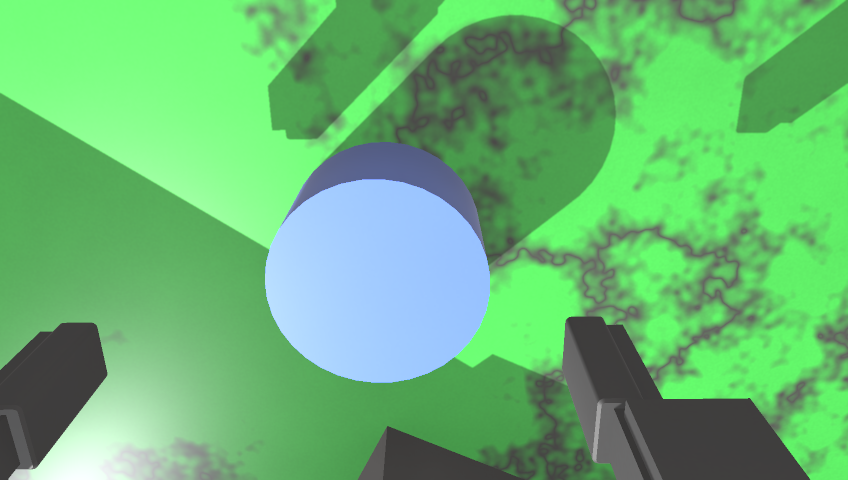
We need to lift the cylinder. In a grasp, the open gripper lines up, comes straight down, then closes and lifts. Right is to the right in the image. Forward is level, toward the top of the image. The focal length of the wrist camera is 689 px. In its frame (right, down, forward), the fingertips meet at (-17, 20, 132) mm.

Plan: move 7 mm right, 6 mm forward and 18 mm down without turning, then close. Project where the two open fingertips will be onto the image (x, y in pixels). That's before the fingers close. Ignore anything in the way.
(168, 278) and (582, 273)

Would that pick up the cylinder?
Yes.

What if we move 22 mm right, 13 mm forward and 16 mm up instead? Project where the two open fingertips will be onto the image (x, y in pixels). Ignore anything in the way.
(184, 331) and (725, 324)
